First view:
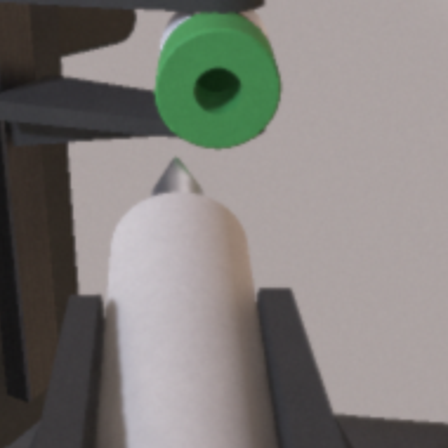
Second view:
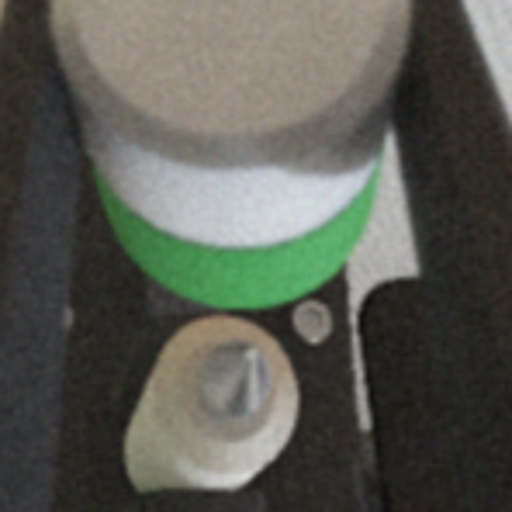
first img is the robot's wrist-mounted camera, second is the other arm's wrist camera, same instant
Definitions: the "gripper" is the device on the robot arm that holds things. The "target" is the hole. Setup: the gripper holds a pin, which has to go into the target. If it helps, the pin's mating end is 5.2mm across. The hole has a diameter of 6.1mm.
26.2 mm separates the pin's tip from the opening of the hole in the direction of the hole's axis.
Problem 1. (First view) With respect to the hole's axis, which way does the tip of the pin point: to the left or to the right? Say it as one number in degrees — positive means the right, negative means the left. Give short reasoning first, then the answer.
Tip at x=176, y=160
30 mm back along its center line: x=182, y=354
If it were straight, that would be at x=167, y=304
The difference has a component of 14.3 px to the right
At about 13.77 px/mm, that's 14.3 / 13.77 = 1.0 mm
Its back end leans asin(1.0 / 30) = 2° that way, so its tip points to the left
=> -2

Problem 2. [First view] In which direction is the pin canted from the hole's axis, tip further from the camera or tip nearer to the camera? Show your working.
If it were straight, the pin would be seen about 20° from end-on
It's seen about 28° from end-on
Its back end leans 28 - 20 = 8° further from the camera, so its tip points nearer to the camera
=> nearer

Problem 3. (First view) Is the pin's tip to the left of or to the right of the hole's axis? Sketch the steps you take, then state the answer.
Tip at x=176, y=160, hole at x=217, y=90
Gap along the axis ≈ 26.2 mm
Pushed straight in, it lands at x=180, y=89
Its miss has a component of 37.5 px to the left
Scale that way ≈ 7.95 px/mm
Offset = 37.5 / 7.95 = 4.7 mm
=> left

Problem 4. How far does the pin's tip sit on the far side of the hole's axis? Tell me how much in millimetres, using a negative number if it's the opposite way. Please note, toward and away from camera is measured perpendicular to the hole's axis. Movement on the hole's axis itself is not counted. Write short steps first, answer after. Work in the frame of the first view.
The first view: tip at x=176, y=160, hole at x=217, y=90
The second view: tip at x=252, y=354, hole at x=237, y=166
Let g be the gap along the axis, d the offset away from the first view's camera, and s the offset to the right in the first view
s ≈ -4.7 mm
In the first view it looks 6.7 mm out along the axis: 0.28 g + 0.96 d + 0.07 s = 6.7
In the second view it looks 12.9 mm out along the axis: 0.32 g + 0.01 d - 0.95 s = 12.9
Solving: g = 26.4 mm, d = -0.4 mm
=> -0.4
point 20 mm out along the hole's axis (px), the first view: x=221, y=142
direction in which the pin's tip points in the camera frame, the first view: [0.06, -0.48, 0.88]
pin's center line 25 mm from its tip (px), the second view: x=212, y=410
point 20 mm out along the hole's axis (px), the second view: x=242, y=262
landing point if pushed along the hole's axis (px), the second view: x=248, y=249
